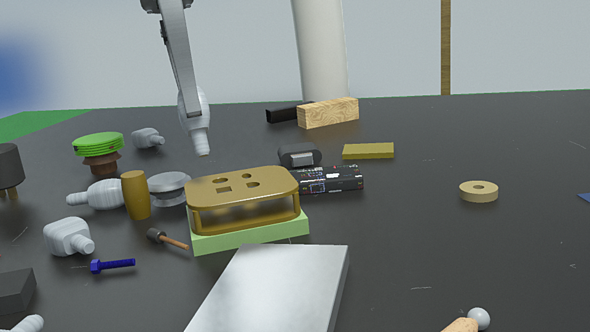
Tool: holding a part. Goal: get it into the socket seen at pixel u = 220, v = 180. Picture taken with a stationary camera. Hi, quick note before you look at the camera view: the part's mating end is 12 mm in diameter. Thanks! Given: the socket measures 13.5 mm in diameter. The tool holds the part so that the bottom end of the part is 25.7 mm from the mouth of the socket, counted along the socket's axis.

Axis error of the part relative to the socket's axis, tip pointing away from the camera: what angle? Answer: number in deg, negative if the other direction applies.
-29
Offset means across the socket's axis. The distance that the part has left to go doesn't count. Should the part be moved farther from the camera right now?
Yes
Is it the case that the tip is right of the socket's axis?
No
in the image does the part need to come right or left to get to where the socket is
right
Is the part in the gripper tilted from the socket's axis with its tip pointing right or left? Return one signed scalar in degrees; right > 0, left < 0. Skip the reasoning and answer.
4
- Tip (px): (203,155)
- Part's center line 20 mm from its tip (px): (198,132)
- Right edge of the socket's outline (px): (228,179)
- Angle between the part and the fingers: 0 degrees
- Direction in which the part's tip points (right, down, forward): [0.24, 0.95, -0.18]
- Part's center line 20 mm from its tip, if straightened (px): (199,132)
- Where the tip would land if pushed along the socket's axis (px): (208,185)
